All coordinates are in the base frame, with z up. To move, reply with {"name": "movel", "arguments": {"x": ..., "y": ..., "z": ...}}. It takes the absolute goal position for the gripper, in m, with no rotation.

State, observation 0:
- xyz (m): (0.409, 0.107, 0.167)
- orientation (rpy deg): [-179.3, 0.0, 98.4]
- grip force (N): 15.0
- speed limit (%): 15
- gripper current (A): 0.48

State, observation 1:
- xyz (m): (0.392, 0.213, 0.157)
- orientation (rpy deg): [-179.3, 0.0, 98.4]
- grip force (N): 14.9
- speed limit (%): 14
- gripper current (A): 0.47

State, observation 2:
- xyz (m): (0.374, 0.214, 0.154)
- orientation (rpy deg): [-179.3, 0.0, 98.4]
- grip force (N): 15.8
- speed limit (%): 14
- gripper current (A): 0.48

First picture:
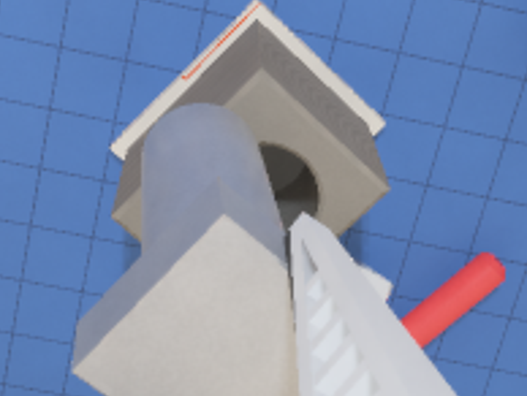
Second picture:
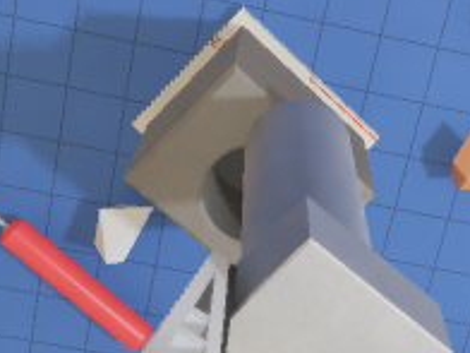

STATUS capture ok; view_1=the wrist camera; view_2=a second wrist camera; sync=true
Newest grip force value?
15.8 N
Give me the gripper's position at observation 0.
(0.409, 0.107, 0.167)
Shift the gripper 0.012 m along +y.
{"name": "movel", "arguments": {"x": 0.374, "y": 0.226, "z": 0.154}}
